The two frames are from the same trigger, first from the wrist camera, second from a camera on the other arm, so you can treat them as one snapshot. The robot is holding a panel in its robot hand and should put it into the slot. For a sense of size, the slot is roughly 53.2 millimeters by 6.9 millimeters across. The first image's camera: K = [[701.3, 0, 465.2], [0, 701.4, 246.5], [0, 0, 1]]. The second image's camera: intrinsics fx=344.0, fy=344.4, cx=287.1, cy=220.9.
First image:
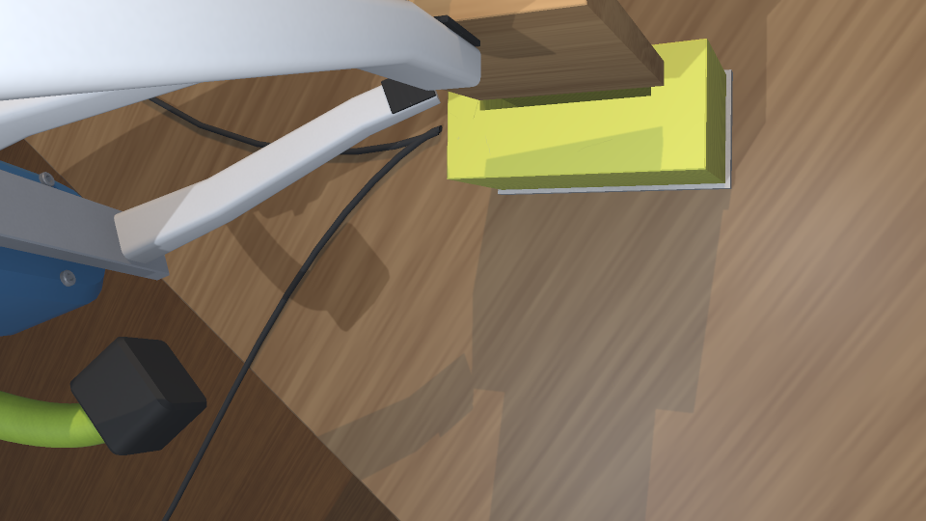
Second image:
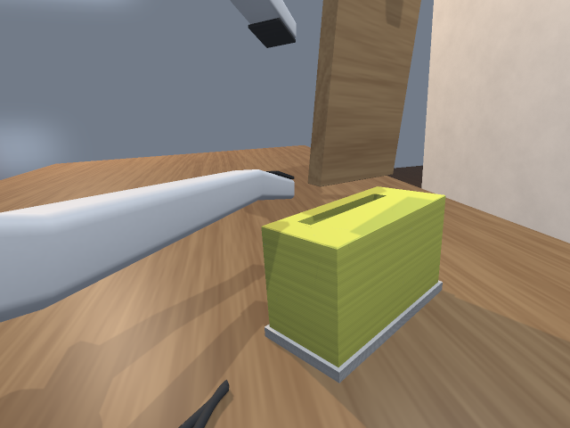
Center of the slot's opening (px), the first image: [560, 91]
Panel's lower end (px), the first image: [567, 82]
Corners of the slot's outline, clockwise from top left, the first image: [480, 88], [651, 71], [651, 95], [479, 110]
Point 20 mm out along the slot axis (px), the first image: [536, 76]
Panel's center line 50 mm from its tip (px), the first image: [509, 51]
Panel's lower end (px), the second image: [354, 178]
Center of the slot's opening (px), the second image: [346, 207]
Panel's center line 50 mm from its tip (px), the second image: [371, 48]
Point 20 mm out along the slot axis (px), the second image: [346, 159]
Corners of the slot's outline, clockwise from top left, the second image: [297, 221], [373, 193], [386, 195], [310, 225]
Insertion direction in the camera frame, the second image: [0.06, 0.95, 0.31]
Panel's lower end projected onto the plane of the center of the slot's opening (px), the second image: [354, 204]
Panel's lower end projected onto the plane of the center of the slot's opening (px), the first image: [579, 90]

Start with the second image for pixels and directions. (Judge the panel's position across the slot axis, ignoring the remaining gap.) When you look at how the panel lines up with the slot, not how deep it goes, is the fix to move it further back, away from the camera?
No

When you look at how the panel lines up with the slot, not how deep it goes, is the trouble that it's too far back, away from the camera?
Yes

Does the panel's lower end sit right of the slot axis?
Yes

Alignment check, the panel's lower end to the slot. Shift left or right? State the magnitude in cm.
Left, 0.34 cm

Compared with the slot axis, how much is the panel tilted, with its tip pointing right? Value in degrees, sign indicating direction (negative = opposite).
-7

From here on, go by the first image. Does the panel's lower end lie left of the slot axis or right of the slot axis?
Right

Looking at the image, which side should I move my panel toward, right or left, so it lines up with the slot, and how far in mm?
Left, 5.8 mm
